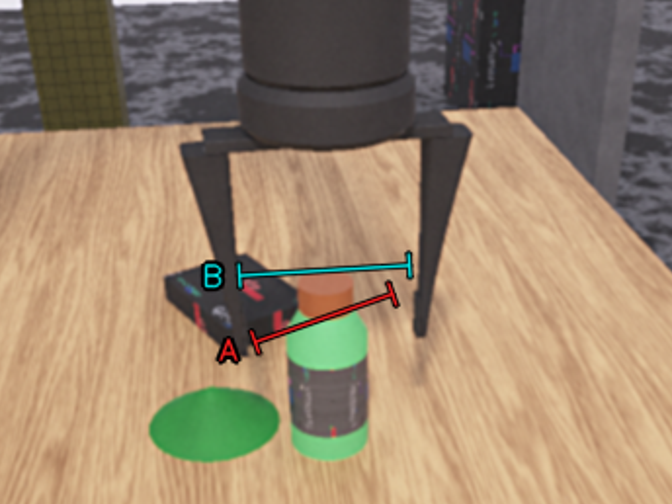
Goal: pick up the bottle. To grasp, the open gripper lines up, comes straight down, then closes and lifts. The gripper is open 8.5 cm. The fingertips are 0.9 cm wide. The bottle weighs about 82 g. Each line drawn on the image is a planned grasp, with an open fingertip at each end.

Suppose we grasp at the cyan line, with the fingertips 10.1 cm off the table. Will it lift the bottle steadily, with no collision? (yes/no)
no
